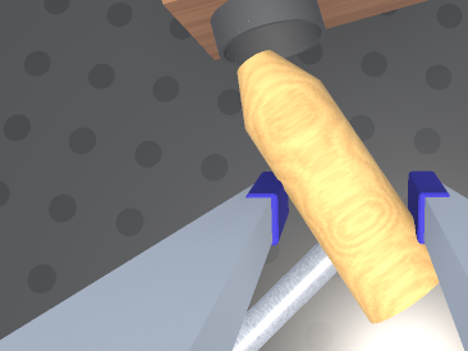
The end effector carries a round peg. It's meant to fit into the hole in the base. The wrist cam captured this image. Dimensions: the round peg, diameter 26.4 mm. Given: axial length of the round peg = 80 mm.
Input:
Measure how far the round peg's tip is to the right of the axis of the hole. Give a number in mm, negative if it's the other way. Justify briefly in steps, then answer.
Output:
Tip at (255, 62), hole at (273, 44)
Gap along the axis ≈ 3.9 mm
Pushed straight in, it lands at (252, 50)
Its miss has a component of 22.4 px to the left
Scale that way ≈ 3.36 px/mm
Offset = 22.4 / 3.36 = 6.7 mm
=> -6.7
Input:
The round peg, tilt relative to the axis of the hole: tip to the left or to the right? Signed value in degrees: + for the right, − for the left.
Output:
-17
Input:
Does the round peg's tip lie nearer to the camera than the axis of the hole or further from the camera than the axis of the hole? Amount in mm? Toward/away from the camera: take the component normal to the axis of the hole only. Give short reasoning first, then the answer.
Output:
Tip at (255, 62), hole at (273, 44)
Gap along the axis ≈ 3.9 mm
Pushed straight in, it lands at (252, 50)
Its miss has a component of 1.1 px further from the camera
Scale that way ≈ 1.18 px/mm
Offset = 1.1 / 1.18 = 0.9 mm
=> further, 0.9 mm
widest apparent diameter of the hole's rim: 101 px
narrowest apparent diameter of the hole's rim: 36 px
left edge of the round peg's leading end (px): (237, 73)
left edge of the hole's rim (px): (224, 56)
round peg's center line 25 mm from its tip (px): (301, 131)
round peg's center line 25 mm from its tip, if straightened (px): (277, 142)
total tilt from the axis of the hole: 17°
